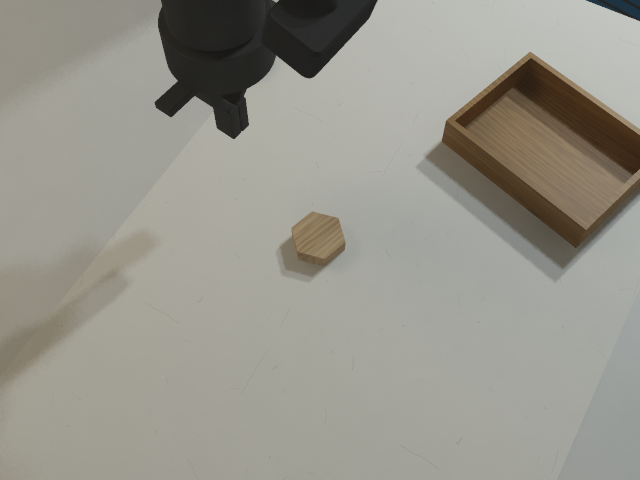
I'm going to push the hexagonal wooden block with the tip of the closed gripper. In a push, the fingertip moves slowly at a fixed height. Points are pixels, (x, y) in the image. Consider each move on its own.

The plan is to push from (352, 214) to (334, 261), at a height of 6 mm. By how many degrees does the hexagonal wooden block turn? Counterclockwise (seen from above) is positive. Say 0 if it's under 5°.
-62

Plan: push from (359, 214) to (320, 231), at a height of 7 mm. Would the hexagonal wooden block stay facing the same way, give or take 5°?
No.

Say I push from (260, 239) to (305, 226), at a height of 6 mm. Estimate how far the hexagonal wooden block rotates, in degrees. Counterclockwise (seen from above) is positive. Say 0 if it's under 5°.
-36

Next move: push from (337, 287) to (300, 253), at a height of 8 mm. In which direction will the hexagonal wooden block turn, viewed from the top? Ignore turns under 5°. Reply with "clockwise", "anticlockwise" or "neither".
clockwise

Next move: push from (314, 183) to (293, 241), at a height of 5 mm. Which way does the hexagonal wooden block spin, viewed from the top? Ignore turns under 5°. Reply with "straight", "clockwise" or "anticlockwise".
anticlockwise
